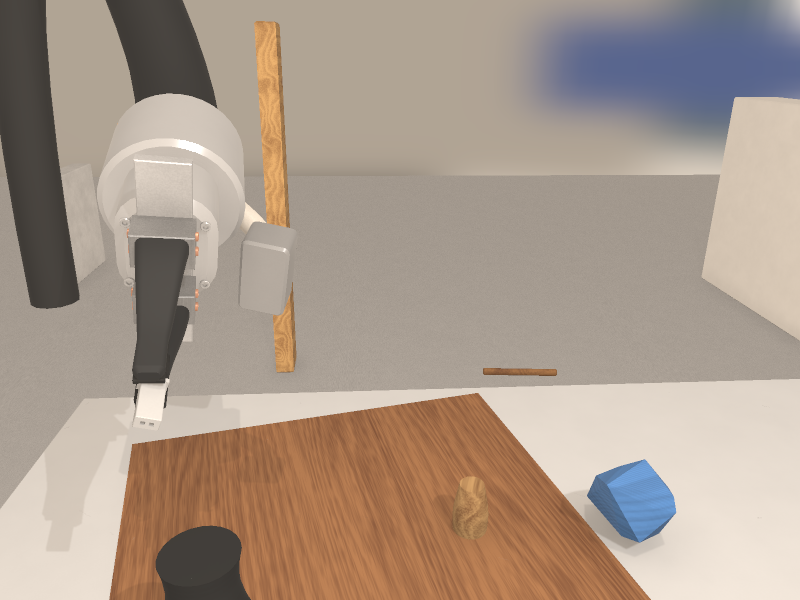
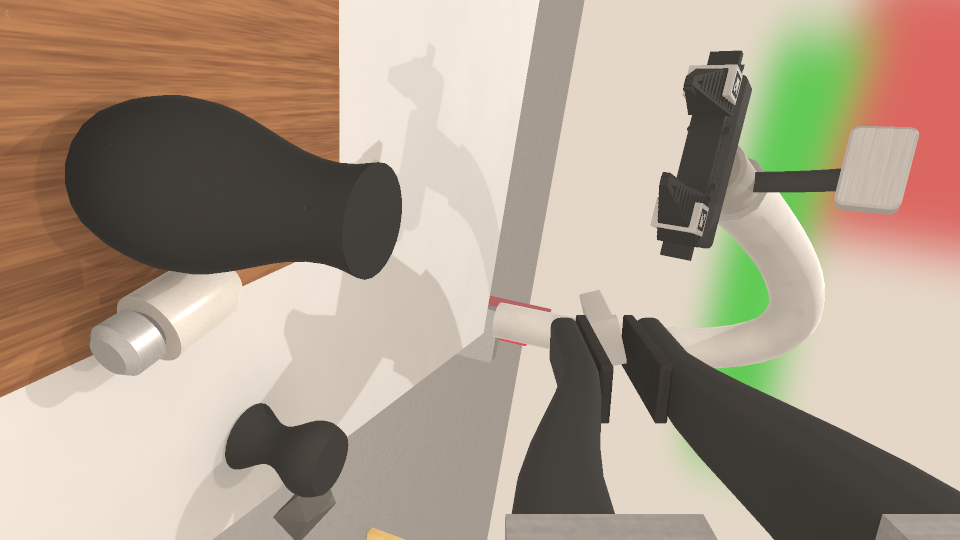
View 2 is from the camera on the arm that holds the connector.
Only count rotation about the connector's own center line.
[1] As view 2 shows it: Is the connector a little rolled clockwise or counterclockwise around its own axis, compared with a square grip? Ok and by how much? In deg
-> Counterclockwise, 15°
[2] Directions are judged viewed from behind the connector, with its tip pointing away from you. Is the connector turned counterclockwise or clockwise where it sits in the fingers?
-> Counterclockwise
